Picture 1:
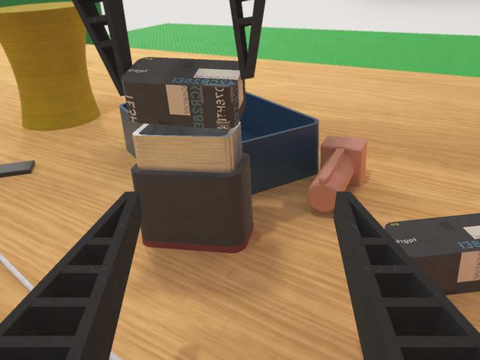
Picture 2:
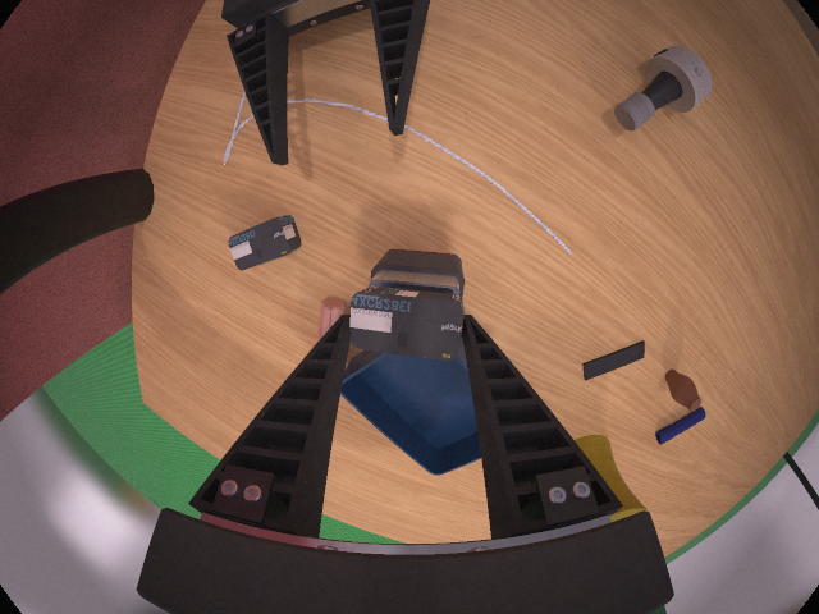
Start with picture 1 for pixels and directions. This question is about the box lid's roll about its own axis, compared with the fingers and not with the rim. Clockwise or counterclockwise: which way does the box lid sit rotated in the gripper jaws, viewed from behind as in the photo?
Clockwise
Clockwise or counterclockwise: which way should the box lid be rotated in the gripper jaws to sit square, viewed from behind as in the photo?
Counterclockwise
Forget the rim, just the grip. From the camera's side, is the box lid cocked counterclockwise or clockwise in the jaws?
clockwise
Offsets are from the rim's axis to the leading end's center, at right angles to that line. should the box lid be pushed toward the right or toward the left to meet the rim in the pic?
toward the left
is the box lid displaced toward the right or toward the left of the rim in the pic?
toward the right
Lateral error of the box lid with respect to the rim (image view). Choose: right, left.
Right
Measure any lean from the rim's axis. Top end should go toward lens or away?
away
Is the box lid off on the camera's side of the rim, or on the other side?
the other side
